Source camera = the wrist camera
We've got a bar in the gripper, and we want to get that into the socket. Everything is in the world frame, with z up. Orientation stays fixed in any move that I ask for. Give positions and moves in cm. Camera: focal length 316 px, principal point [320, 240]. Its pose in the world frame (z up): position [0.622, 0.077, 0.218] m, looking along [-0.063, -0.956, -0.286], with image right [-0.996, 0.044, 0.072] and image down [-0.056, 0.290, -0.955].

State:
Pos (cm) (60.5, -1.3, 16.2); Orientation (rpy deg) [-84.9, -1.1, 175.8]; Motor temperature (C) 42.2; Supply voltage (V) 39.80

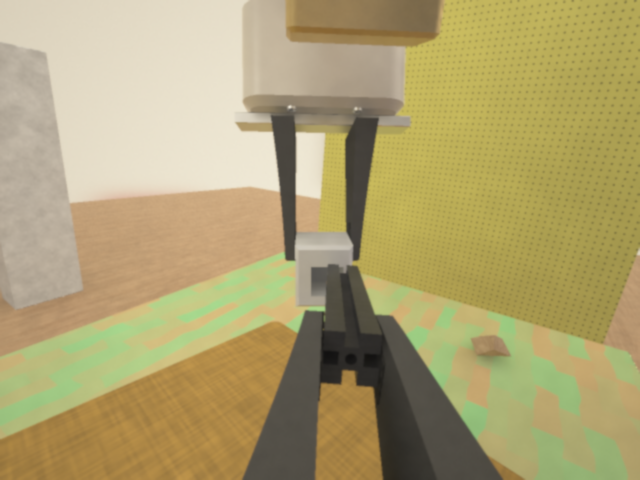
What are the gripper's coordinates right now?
(60.5, -1.3, 16.2)
